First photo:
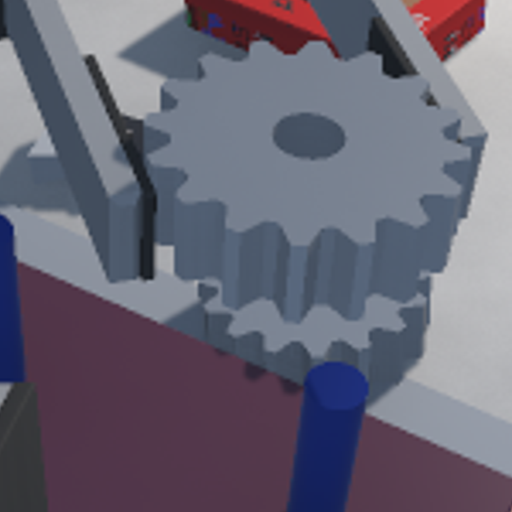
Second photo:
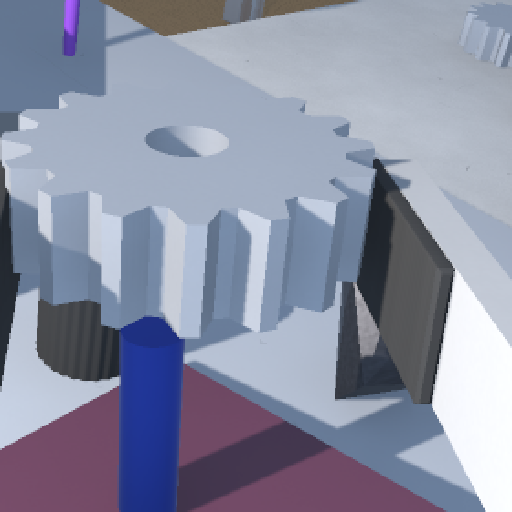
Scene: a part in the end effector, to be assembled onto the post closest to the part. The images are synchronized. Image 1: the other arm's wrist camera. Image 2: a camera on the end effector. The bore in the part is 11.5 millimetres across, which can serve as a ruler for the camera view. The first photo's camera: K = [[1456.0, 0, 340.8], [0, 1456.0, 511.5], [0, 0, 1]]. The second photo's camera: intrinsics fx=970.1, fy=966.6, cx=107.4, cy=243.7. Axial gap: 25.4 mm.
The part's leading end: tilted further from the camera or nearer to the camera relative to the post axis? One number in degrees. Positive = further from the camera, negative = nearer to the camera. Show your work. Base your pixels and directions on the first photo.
Leading end at [301, 213]
10 mm back along its center line: [306, 164]
If it were straight, that would be at [307, 165]
The difference has a component of 0.8 px further from the camera
At about 4.12 px/mm, that's 0.8 / 4.12 = 0.2 mm
Its rear end leans asin(0.2 / 10) = 1° that way, so its leading end points nearer to the camera
Answer: -1

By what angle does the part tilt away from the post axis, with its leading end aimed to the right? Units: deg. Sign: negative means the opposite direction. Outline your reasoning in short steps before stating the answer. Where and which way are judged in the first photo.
Leading end at [301, 213]
10 mm back along its center line: [306, 164]
If it were straight, that would be at [307, 165]
The difference has a component of 1.3 px to the left
At about 6.35 px/mm, that's 1.3 / 6.35 = 0.2 mm
Its rear end leans asin(0.2 / 10) = 1° that way, so its leading end points to the right
Answer: 1

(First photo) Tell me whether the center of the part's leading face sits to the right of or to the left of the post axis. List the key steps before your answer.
Leading end at [301, 213], post at [336, 385]
Gap along the axis ≈ 25.4 mm
Pushed straight on, it lands at [288, 323]
Its miss has a component of 56.4 px to the left
Scale that way ≈ 5.74 px/mm
Offset = 56.4 / 5.74 = 9.8 mm
Answer: Left

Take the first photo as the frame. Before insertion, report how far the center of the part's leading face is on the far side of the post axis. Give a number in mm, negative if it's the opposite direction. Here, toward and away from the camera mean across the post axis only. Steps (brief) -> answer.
The first photo: leading end at [301, 213], post at [336, 385]
The second photo: leading end at [181, 239], post at [152, 330]
Let g be the gap along the axis, d the offset away from the first photo's camera, and s the offset to the right in the first photo
s ≈ -9.8 mm
In the first photo it looks 26.6 mm out along the axis: 0.68 g + 0.74 d + 0.02 s = 26.6
In the second photo it looks 13.2 mm out along the axis: 0.85 g - 0.48 d + 0.21 s = 13.2
Solving: g = 25.3 mm, d = 13.0 mm
Answer: 13.0
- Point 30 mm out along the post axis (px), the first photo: [357, 256]
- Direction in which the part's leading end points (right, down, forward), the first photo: [-0.09, 0.62, 0.78]
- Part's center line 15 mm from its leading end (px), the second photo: [186, 143]
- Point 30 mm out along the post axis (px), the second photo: [157, 168]
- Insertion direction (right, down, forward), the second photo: [0.00, 0.89, 0.45]
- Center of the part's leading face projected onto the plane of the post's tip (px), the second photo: [175, 384]
